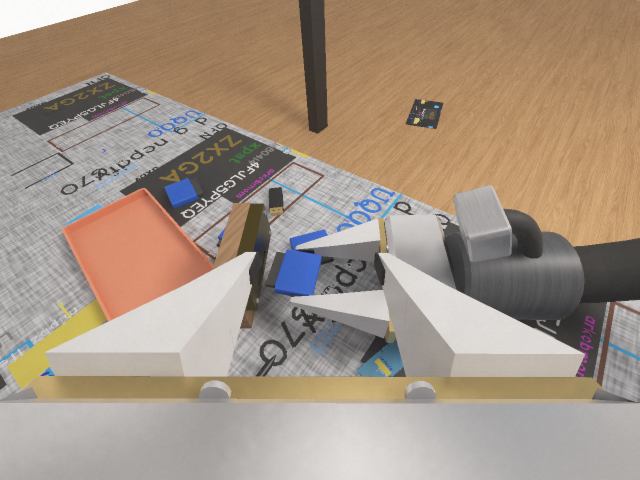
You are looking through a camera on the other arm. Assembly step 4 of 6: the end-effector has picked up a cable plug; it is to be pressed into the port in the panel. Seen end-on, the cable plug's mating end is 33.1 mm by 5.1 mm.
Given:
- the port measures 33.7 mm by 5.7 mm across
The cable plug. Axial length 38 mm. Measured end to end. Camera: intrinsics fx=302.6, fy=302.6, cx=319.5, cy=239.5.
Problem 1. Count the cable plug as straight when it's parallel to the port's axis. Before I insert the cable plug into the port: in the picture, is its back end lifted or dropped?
Dropped
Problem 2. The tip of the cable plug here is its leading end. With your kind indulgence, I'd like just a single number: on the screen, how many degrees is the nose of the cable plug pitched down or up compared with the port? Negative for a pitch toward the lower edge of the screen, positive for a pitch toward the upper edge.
+10°
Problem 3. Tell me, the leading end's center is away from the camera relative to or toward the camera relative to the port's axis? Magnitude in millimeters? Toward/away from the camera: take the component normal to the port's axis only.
Unclear from this view: somewhere between 12.0 mm toward and 2.0 mm away. I'd look again from closer, or from another side.
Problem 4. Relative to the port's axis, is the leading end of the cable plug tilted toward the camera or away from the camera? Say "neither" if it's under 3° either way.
neither
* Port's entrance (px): (261, 267)
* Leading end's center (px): (271, 268)
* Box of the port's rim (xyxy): [257, 249, 265, 287]
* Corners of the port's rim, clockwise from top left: (264, 249), (265, 253), (259, 287), (257, 283)
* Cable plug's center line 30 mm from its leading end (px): (307, 275)
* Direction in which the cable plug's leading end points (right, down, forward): [-0.98, -0.17, 0.09]
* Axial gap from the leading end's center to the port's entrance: 8.2 mm
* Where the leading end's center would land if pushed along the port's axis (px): (261, 268)
